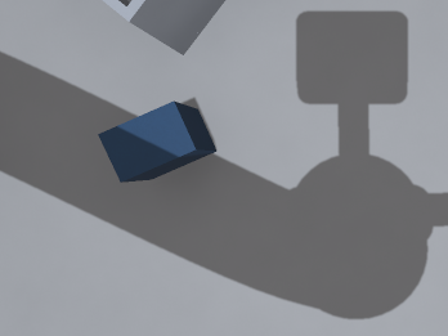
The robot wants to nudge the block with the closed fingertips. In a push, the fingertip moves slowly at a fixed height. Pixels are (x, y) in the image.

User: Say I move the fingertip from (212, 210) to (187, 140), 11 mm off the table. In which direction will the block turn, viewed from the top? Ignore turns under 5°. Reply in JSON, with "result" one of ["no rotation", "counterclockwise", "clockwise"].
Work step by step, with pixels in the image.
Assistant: In the image, it goes mostly up.
The center of mass is at (161, 143). Projected to the push's height, it's at (166, 143).
The push's line passes right of the center of mass.
Pushing up, right of the center of mass, turns it counterclockwise.
Answer: {"result": "counterclockwise"}
